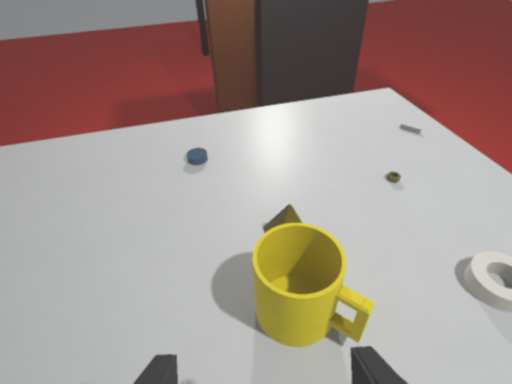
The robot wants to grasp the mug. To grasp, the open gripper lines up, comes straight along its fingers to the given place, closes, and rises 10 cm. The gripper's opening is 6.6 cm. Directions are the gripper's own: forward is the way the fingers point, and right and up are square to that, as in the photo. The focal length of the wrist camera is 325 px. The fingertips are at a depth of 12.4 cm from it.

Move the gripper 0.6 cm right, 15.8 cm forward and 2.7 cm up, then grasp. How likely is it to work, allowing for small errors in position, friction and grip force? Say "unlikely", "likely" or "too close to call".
too close to call

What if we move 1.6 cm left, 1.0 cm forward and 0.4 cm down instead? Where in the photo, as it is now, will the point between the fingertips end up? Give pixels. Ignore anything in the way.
(226, 371)
